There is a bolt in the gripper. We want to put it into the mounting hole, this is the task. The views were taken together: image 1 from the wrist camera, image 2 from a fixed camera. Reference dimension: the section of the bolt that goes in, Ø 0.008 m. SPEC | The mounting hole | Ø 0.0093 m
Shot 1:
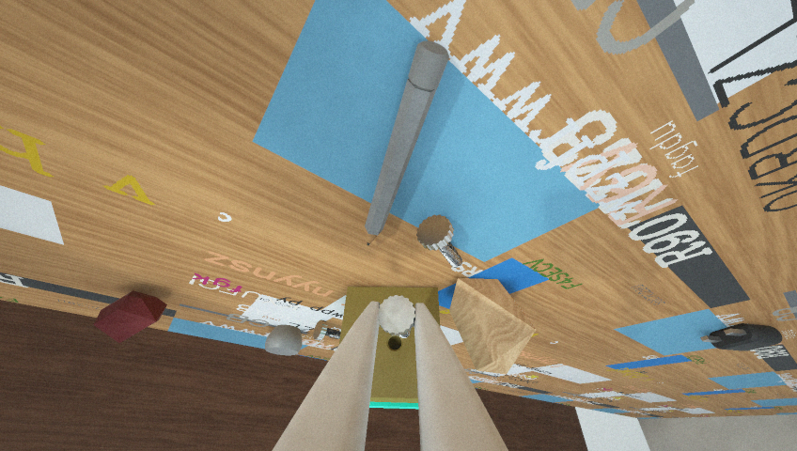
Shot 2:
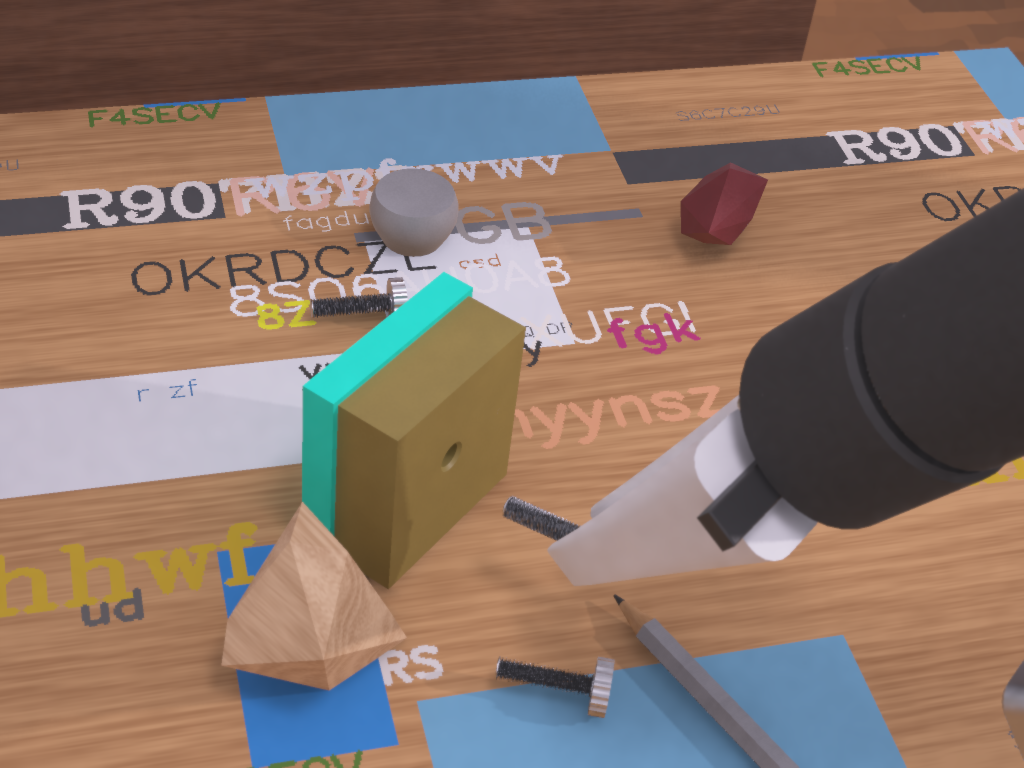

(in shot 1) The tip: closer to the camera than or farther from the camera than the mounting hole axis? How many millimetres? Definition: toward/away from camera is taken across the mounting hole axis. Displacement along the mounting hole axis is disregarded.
2.5 mm closer
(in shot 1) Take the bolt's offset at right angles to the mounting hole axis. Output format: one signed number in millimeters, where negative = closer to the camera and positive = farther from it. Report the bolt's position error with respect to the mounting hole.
-2.5
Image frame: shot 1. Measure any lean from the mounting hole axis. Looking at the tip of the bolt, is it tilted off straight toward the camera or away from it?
Away
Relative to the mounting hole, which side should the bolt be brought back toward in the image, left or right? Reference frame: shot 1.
Left
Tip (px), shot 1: (404, 331)
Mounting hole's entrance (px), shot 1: (394, 342)
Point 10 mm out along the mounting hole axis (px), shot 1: (394, 337)
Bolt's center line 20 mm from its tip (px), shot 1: (400, 322)
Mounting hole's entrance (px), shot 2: (451, 456)
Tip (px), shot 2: (507, 506)
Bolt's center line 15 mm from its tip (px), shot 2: (547, 524)
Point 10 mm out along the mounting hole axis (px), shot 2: (475, 470)
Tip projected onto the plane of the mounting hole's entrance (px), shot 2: (439, 465)
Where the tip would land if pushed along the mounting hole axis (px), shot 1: (405, 344)
